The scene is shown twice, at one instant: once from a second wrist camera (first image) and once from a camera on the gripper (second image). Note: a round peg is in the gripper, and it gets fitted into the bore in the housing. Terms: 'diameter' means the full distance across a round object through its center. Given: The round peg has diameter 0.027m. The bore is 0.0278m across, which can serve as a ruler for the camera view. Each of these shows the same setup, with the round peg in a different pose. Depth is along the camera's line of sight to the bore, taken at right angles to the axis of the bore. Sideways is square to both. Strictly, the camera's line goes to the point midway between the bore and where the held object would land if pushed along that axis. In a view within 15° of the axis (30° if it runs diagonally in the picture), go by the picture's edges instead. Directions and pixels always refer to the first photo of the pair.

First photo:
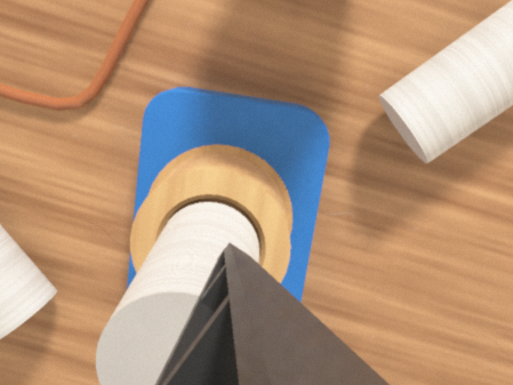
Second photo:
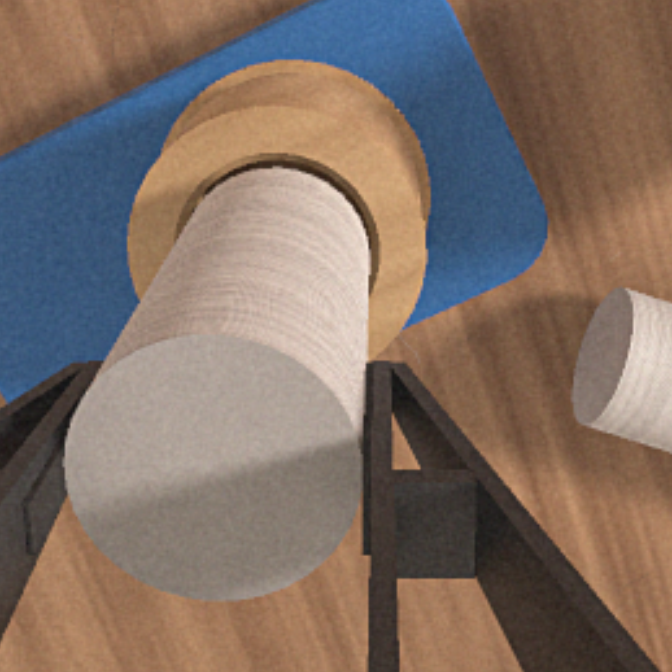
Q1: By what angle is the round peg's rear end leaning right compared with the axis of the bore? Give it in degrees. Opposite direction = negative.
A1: 0
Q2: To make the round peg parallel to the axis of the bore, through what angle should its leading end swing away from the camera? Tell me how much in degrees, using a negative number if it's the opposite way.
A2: 0
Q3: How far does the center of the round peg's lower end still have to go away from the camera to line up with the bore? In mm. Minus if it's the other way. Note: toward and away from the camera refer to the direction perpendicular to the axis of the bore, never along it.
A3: 0.2
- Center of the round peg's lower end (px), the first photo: (209, 250)
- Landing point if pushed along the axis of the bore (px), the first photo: (210, 247)

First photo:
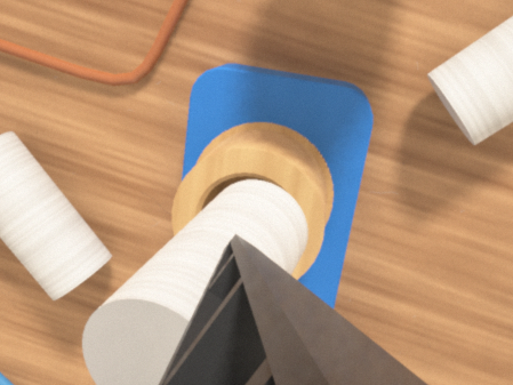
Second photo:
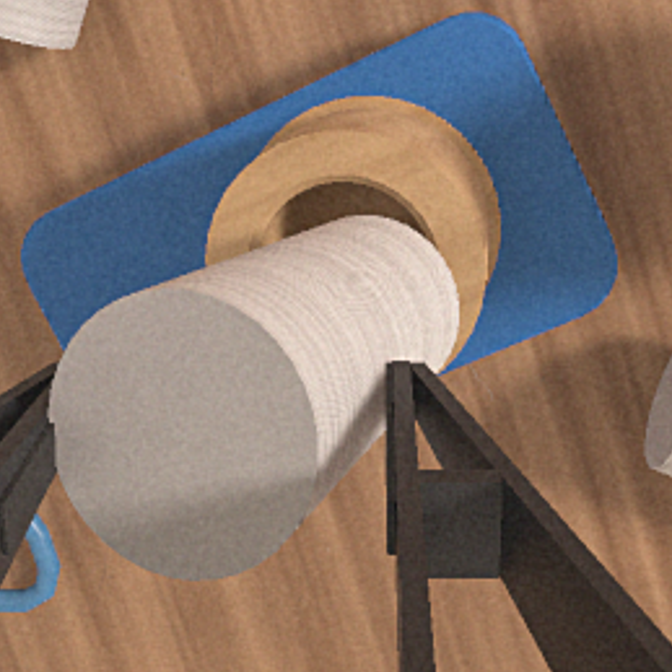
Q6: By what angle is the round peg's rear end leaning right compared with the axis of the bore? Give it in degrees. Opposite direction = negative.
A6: -7
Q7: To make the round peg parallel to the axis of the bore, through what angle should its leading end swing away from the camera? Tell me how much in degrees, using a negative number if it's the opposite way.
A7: 8
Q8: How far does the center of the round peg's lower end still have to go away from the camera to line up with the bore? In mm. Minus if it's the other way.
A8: 4.8
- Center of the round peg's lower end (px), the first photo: (258, 228)
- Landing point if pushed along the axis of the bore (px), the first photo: (263, 214)

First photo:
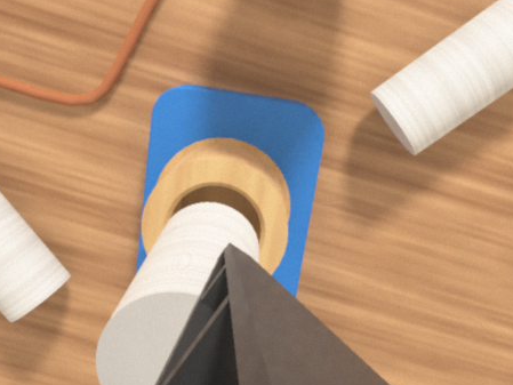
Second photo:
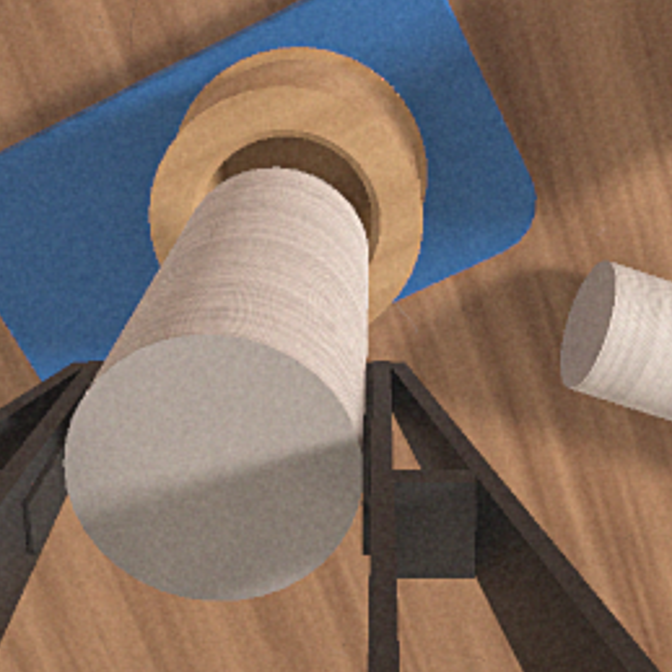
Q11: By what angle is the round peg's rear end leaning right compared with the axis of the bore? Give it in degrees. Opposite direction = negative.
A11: 0
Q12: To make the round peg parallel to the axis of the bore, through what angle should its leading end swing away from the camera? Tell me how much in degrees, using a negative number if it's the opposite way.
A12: 0
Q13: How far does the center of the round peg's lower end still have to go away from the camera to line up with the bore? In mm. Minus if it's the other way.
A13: 0.0
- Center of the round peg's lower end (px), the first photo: (209, 250)
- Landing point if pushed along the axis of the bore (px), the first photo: (214, 231)

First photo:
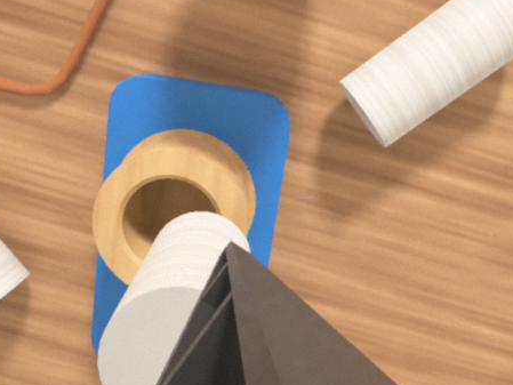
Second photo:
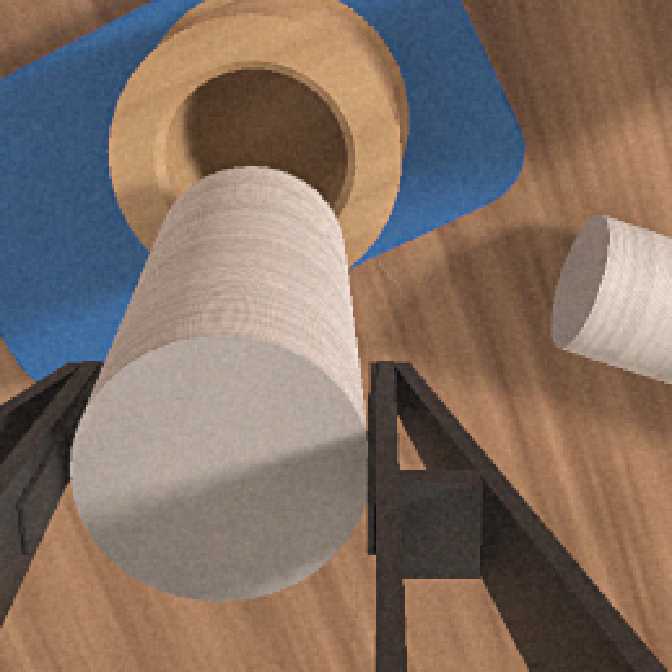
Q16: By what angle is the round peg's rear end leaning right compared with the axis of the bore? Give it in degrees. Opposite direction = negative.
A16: 1
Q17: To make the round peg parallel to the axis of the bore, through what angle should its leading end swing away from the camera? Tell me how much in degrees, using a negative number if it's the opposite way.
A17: -4
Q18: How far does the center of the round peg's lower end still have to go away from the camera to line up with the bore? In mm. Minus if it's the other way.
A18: -2.1
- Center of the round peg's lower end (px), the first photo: (201, 260)
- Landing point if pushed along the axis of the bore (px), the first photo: (204, 248)

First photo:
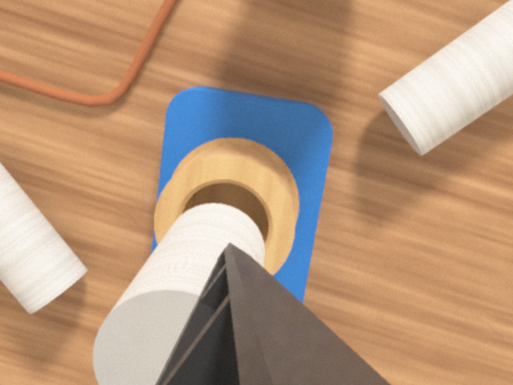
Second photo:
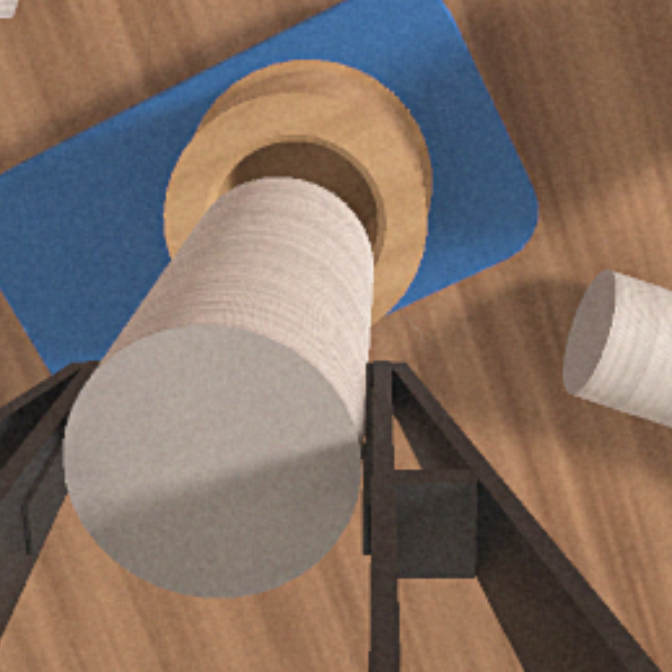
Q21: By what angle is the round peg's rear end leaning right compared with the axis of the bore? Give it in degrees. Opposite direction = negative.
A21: 0
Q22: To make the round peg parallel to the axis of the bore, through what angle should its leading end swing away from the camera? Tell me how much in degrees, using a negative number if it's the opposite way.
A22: 0
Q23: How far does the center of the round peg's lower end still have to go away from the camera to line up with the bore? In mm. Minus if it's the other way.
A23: 0.0
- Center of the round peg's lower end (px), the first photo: (215, 251)
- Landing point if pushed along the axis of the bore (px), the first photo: (224, 227)

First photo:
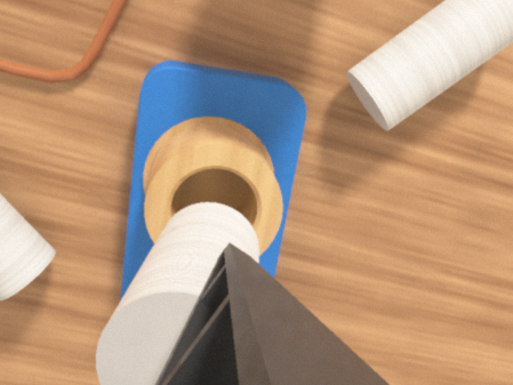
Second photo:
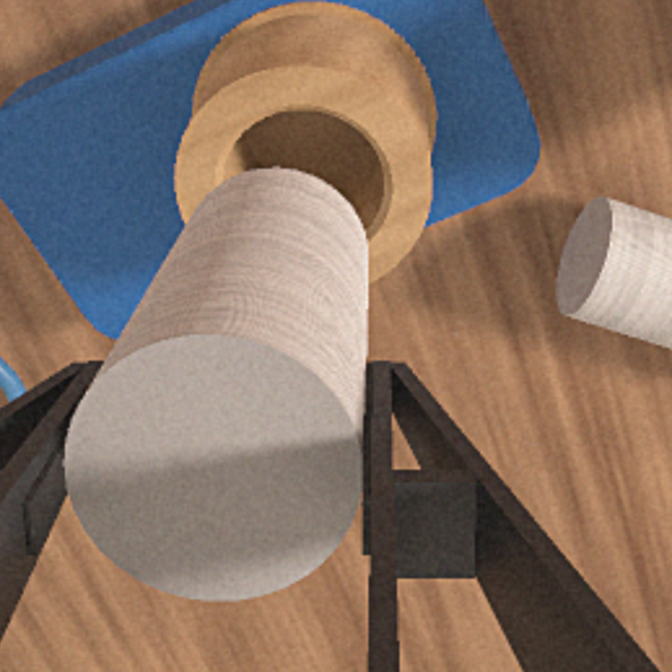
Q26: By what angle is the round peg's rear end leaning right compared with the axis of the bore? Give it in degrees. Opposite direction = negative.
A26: -8
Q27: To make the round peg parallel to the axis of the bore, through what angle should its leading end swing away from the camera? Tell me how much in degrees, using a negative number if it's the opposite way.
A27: -7
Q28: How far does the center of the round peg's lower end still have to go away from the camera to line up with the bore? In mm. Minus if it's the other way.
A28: 0.4
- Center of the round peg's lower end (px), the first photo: (209, 250)
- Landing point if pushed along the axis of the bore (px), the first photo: (204, 211)
